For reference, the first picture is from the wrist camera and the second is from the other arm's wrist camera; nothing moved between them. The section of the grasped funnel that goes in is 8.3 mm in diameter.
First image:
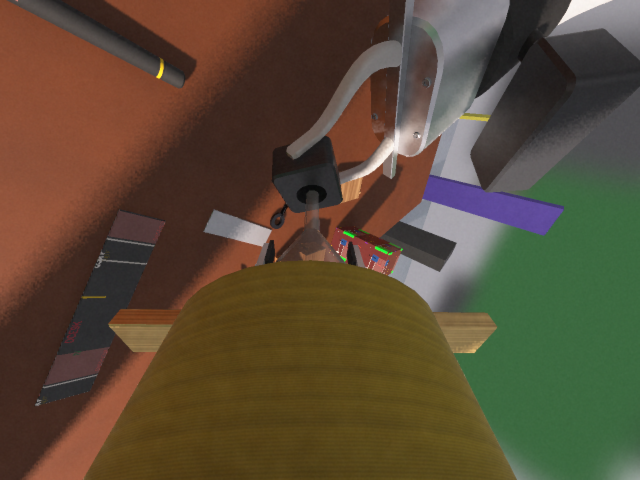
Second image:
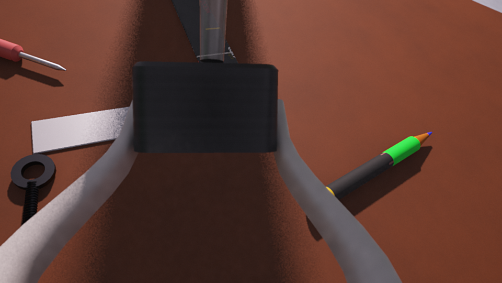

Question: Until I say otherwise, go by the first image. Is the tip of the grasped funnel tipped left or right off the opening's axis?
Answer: right
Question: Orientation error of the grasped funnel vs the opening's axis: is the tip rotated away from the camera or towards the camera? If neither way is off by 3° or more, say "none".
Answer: none
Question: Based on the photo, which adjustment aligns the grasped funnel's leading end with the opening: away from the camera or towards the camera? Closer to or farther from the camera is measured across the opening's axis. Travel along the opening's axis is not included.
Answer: away
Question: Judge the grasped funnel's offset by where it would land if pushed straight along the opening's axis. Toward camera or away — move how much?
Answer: 3.5 mm away from the camera.
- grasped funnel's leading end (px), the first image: x=312, y=194
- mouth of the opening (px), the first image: x=311, y=195
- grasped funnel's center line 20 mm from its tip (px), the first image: x=311, y=224
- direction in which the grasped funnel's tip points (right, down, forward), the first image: [0.00, -0.88, 0.47]
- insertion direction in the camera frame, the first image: [-0.07, -0.89, 0.46]
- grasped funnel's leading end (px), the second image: x=211, y=61
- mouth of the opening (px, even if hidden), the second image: x=200, y=69
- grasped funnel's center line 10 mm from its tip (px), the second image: x=212, y=25
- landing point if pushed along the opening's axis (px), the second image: x=211, y=69
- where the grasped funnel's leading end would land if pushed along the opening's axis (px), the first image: x=312, y=191
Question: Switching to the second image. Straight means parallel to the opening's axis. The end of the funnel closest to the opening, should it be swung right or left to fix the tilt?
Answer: It should be swung right.
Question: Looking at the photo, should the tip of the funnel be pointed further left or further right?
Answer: It should be pointed further right.
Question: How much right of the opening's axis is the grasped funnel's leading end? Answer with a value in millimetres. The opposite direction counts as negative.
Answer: 3.2
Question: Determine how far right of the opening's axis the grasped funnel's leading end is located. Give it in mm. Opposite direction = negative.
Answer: 3.2
